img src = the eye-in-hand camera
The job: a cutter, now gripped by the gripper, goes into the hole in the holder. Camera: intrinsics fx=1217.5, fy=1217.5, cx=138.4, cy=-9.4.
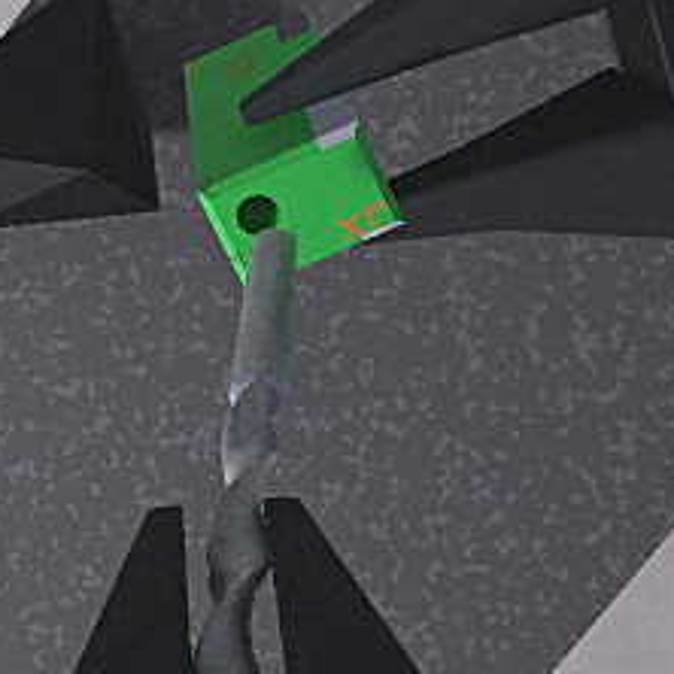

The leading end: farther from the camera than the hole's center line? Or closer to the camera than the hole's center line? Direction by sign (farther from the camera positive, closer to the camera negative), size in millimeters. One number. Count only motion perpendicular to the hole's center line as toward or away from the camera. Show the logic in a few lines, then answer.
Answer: Leading end at [274, 247], hole at [257, 215]
Gap along the axis ≈ 13.2 mm
Pushed straight in, it lands at [265, 209]
Its miss has a component of 4.0 px closer to the camera
Scale that way ≈ 5.95 px/mm
Offset = 4.0 / 5.95 = 0.7 mm
=> -0.7
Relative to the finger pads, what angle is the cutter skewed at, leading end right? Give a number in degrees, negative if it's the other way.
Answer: 9
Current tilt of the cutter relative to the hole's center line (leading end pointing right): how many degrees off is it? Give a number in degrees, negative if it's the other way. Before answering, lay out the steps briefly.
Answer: Leading end at [274, 247]
50 mm back along its center line: [251, 461]
If it were straight, that would be at [322, 457]
The difference has a component of 70.7 px left
At about 9.48 px/mm, that's 70.7 / 9.48 = 7.5 mm
Its rear end leans asin(7.5 / 50) = 9° that way, so its leading end points right
=> 9
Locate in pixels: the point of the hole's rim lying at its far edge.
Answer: [262, 235]
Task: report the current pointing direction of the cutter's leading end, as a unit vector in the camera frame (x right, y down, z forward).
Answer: [0.15, -0.25, 0.95]
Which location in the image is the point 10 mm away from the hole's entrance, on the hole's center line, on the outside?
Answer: [264, 243]
